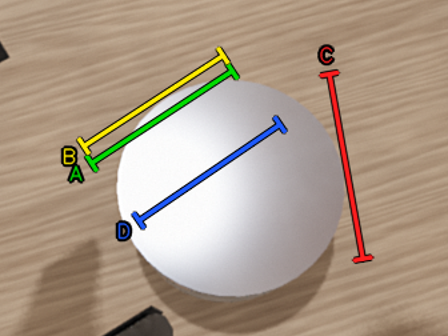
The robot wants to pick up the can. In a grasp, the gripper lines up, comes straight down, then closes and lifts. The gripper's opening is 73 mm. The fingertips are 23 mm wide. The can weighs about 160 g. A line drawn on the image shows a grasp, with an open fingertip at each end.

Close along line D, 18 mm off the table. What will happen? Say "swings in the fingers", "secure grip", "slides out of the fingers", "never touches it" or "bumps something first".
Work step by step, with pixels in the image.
Open fingertips: [138, 220] and [279, 124]
Way in: a finger hits the can at [306, 126].
Answer: bumps something first
